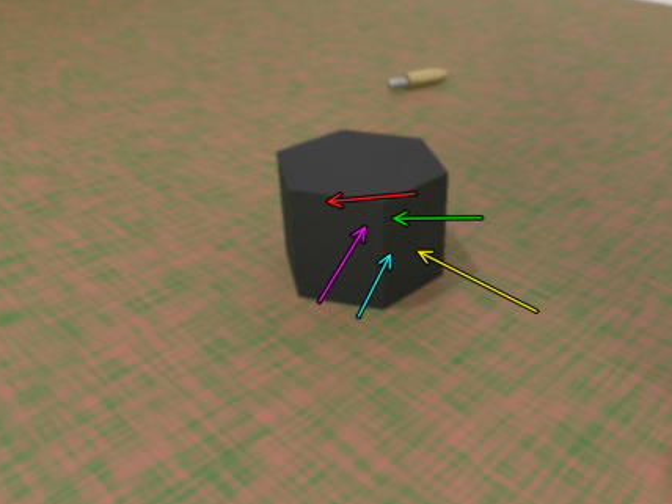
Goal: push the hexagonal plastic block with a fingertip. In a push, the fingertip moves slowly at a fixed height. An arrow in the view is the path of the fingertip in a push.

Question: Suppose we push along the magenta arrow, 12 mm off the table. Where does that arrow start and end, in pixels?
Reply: From [319, 301] to [364, 227]

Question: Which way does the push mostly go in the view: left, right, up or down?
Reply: up

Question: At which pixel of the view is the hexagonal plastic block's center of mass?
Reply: [361, 214]

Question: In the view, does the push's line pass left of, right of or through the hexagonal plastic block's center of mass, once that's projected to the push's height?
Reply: Through it

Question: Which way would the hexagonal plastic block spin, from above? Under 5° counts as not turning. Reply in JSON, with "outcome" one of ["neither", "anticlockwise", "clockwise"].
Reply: {"outcome": "neither"}
